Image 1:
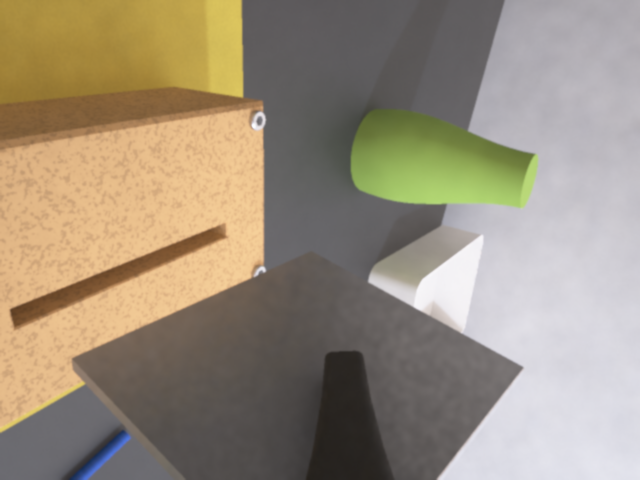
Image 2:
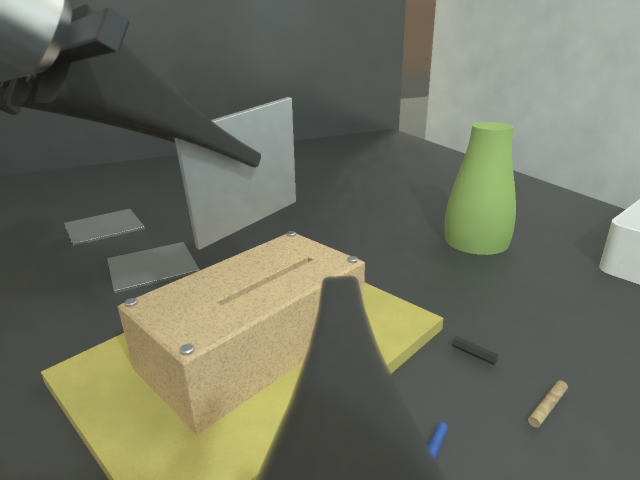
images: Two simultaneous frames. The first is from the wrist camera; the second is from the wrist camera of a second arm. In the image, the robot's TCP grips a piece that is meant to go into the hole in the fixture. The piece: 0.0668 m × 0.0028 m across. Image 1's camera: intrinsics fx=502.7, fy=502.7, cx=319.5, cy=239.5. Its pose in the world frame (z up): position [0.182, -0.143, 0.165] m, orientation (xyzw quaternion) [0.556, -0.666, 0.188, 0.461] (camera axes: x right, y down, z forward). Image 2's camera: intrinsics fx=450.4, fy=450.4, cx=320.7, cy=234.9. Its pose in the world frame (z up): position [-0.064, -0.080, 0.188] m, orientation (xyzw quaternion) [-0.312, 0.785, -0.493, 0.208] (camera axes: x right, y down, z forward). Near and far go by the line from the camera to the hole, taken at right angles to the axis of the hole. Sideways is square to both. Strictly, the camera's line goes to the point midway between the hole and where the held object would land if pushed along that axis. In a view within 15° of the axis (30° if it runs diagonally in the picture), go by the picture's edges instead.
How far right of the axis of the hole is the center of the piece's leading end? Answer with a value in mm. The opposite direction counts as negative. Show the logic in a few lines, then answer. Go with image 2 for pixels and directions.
Leading end at (249, 223), hole at (268, 278)
Gap along the axis ≈ 35.6 mm
Pushed straight in, it lands at (255, 279)
Its miss has a component of 13.6 px left
Scale that way ≈ 1.74 px/mm
Offset = 13.6 / 1.74 = 7.8 mm
Answer: -7.8
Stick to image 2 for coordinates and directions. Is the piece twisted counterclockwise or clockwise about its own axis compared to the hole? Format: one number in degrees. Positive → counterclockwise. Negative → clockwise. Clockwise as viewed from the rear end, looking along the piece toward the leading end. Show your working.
Across its leading end, its midline runs from (197, 248) to (294, 201)
Matched to the hole, that would run from (197, 248) to (294, 201)
So it's rolled about 0°
Answer: 0
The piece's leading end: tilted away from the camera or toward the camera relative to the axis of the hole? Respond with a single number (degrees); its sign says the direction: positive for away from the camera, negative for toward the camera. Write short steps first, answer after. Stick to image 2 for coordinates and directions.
If it were straight, the piece would be seen about 67° from end-on
It's seen about 58° from end-on
Its rear end leans 67 - 58 = 9° toward the camera, so its leading end points away from the camera
Answer: 9
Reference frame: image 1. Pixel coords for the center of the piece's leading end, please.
(215, 298)
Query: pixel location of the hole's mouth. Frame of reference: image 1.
(139, 266)
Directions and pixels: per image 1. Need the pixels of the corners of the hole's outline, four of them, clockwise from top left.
(10, 309), (226, 222), (227, 236), (15, 328)
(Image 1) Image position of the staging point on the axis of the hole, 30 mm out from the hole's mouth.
(216, 300)
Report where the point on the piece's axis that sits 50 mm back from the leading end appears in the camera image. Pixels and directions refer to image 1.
(394, 425)
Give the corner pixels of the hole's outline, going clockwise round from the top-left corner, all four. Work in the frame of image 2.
(216, 301), (308, 256), (313, 259), (221, 305)
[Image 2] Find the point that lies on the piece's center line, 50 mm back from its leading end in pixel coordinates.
(240, 136)
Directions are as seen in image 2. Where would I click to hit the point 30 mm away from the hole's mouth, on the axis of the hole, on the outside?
(265, 231)
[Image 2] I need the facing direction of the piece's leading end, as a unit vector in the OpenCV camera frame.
[0.00, 0.83, 0.56]
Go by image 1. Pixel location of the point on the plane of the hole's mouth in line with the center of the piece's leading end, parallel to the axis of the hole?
(119, 255)
